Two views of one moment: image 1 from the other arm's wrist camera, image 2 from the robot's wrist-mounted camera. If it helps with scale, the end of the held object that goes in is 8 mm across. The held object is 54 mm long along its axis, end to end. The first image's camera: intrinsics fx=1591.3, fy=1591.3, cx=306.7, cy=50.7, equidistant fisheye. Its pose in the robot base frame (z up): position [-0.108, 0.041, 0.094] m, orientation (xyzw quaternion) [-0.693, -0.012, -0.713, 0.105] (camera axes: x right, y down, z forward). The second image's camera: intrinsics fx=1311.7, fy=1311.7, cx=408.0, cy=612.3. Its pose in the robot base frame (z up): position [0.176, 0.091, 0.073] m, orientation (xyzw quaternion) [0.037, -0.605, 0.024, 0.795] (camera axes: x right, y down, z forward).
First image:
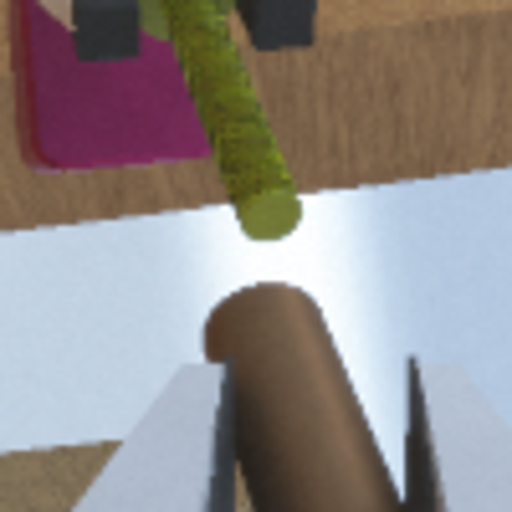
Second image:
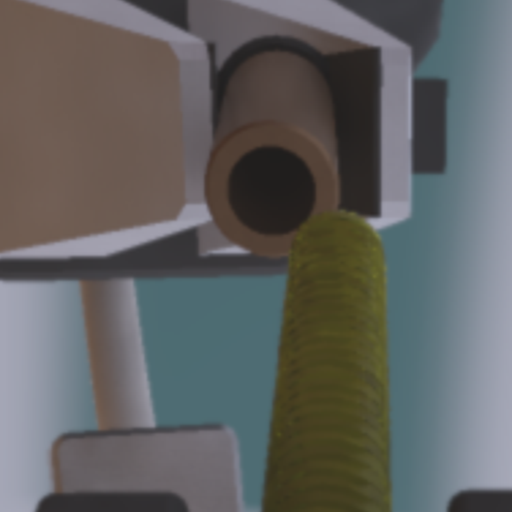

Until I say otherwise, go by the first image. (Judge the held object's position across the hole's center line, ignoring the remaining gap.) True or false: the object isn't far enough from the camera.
False
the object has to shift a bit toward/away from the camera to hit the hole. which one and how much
toward, 2.5 mm
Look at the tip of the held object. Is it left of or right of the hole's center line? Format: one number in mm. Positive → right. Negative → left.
5.3
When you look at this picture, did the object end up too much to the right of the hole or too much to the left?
right
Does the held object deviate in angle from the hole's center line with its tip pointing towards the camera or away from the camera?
Away
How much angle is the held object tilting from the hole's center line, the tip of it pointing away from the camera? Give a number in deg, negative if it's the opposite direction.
6.8
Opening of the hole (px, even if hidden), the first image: (262, 330)
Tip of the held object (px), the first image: (272, 219)
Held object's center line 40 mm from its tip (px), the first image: (198, 31)
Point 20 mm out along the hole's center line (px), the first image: (224, 224)
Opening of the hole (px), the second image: (271, 191)
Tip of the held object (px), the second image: (337, 254)
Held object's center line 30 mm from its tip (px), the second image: (329, 452)
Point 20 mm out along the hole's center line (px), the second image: (266, 257)
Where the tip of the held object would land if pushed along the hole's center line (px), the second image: (333, 185)
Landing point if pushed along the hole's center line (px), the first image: (317, 329)
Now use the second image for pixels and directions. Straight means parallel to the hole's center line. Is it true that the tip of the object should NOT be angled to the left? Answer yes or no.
no
